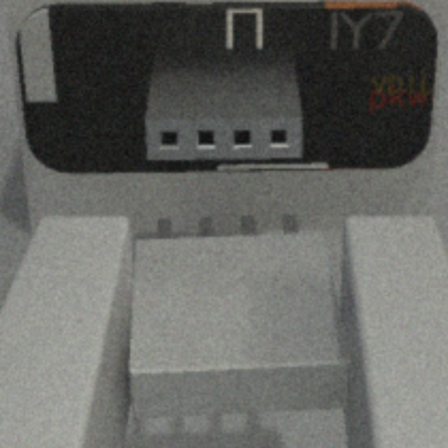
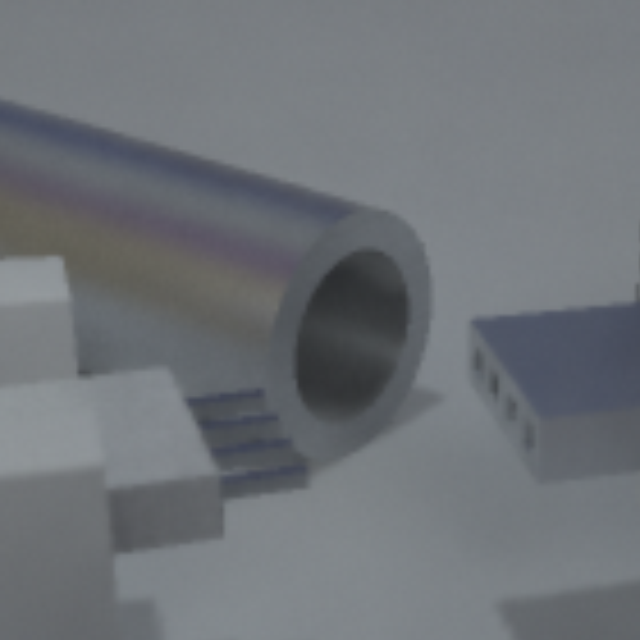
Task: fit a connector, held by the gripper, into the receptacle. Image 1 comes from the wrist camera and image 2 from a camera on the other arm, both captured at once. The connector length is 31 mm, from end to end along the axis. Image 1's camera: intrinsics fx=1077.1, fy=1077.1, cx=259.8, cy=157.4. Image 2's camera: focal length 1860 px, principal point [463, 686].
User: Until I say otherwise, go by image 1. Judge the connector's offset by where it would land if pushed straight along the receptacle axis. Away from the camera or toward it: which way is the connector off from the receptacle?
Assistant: away

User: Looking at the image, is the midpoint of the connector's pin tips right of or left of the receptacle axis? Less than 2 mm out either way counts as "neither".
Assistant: neither

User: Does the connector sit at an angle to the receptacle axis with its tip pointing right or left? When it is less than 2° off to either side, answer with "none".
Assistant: Left

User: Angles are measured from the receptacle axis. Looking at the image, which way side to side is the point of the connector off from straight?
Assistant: Left

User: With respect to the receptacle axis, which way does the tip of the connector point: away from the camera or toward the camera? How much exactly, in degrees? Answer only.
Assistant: 0.2° toward

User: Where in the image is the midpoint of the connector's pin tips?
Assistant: [226, 221]

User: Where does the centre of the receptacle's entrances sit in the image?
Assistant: [224, 139]

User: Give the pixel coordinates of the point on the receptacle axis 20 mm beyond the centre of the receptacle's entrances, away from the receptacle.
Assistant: [224, 213]

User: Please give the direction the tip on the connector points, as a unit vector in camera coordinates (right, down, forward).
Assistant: [-0.07, -0.47, 0.88]

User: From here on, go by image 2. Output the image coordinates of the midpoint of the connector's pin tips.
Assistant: [285, 436]

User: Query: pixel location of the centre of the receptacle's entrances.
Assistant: [502, 398]

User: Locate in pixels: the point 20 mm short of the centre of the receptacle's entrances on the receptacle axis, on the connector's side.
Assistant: [284, 422]

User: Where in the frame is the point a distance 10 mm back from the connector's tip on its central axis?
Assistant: [172, 451]

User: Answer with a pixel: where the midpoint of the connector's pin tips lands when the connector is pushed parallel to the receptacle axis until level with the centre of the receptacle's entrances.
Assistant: [502, 411]

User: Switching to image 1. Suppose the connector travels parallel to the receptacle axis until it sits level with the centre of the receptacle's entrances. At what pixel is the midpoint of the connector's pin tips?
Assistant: [226, 146]
